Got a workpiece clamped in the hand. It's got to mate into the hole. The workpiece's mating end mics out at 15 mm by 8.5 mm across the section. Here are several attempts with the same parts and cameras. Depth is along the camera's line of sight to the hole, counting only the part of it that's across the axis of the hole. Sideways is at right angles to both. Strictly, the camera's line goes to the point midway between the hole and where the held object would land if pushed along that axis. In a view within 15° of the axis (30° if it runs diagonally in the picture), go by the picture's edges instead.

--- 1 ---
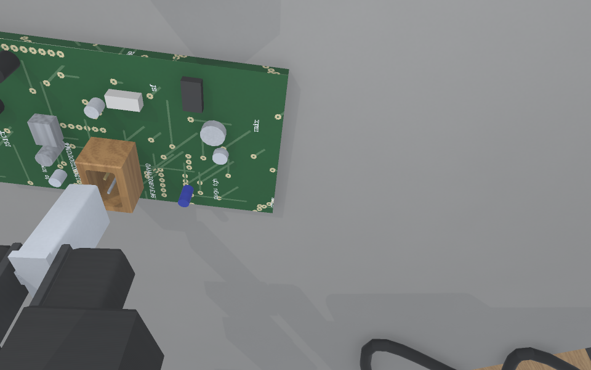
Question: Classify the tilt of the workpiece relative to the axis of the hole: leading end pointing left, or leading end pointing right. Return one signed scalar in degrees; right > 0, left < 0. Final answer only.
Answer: 3

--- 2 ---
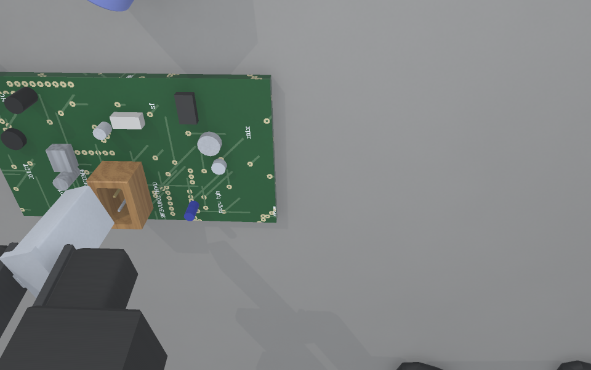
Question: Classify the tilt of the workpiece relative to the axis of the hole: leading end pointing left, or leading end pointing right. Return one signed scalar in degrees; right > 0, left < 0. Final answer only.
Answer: 0

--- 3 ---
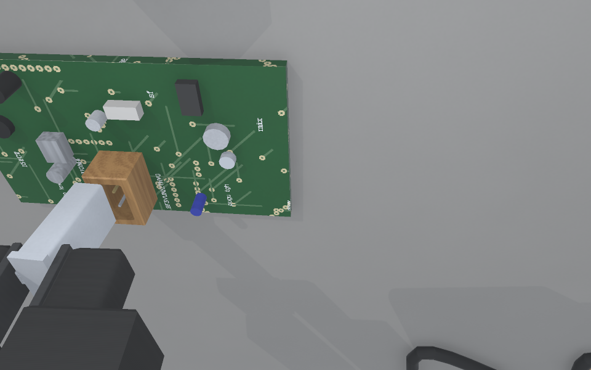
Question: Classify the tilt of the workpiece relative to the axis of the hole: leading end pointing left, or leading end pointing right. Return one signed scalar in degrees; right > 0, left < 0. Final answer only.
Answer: 3

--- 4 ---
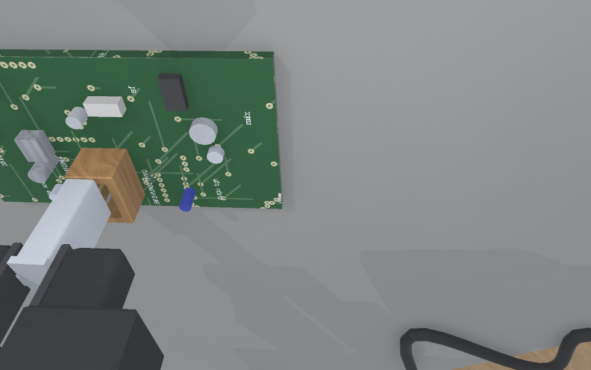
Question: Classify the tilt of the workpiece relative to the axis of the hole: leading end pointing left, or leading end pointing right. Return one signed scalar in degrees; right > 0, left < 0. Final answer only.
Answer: 1

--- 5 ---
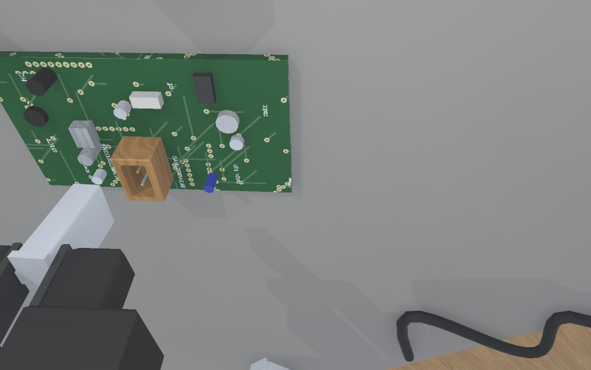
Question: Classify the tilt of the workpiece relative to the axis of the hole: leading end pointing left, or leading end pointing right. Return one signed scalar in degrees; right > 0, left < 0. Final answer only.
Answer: 5

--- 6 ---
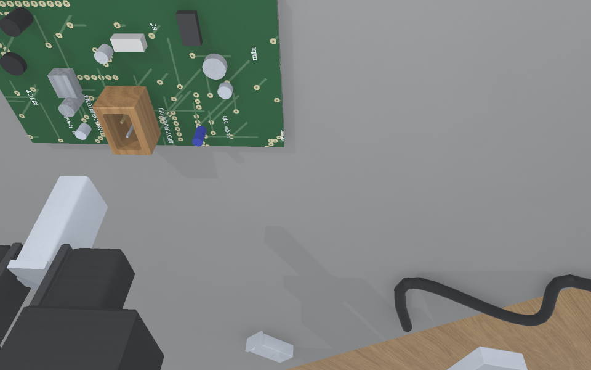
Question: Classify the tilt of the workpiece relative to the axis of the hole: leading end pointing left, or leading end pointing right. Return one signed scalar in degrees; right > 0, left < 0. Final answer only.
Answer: -4

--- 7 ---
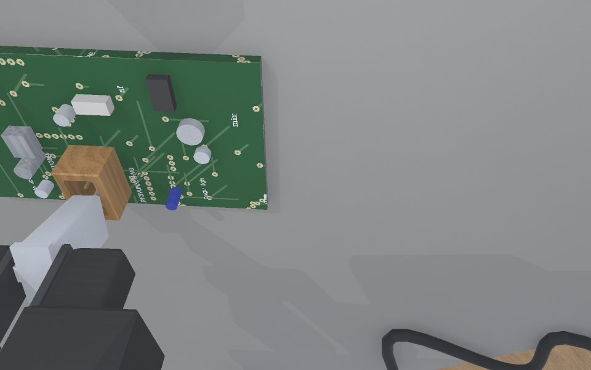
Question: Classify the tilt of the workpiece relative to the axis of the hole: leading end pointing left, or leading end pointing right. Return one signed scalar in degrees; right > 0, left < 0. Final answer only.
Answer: 10

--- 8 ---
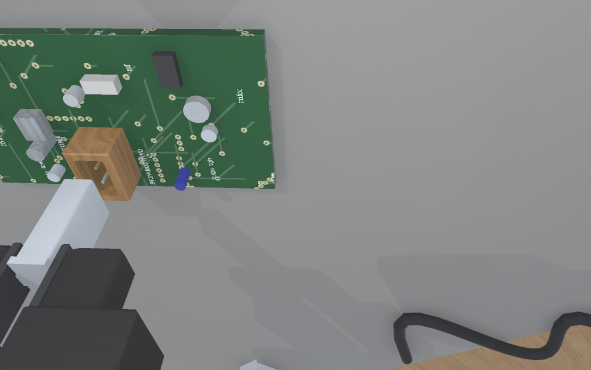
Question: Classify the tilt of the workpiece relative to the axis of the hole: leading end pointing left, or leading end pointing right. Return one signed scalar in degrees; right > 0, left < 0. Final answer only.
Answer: 0
